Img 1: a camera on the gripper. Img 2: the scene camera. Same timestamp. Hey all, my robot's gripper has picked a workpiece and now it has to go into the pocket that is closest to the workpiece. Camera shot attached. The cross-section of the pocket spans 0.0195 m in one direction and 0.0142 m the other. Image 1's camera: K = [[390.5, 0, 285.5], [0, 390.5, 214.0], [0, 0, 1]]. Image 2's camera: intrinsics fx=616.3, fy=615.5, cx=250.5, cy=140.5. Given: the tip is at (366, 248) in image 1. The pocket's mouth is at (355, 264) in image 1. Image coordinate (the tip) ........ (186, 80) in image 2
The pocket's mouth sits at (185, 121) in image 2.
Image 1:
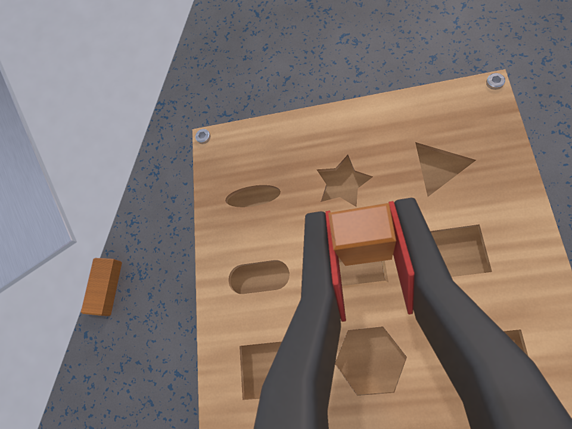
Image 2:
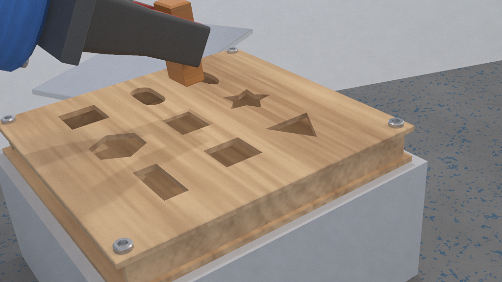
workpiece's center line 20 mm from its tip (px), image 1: (363, 237)
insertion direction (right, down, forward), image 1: [0.19, 0.30, 0.94]
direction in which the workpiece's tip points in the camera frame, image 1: [0.23, 0.24, 0.94]
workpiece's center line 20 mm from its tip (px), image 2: (178, 36)
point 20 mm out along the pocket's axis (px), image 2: (180, 80)
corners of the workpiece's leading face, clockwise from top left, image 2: (171, 79), (186, 73), (202, 81), (186, 86)
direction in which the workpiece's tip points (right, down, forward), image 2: [0.13, 0.87, 0.47]
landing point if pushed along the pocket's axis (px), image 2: (192, 123)
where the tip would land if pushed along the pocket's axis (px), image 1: (365, 260)
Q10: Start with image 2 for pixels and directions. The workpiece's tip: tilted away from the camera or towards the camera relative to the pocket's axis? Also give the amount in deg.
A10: 1° towards
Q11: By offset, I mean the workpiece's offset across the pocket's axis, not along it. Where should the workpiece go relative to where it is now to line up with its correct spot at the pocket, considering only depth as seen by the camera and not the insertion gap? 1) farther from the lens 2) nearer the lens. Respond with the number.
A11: 1
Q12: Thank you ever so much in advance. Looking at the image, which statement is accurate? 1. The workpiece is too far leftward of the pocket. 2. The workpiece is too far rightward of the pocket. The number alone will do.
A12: 2
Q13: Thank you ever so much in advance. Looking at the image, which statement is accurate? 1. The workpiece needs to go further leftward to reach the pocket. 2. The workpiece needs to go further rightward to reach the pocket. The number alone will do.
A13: 1
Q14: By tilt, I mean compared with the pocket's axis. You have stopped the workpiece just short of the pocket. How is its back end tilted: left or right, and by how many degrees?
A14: Left, 4°
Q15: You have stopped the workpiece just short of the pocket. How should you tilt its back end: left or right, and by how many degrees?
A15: Right, 4°
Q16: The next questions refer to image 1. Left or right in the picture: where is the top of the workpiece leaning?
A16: Left
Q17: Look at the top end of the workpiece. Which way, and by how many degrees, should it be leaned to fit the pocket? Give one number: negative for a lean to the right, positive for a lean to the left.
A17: -2°
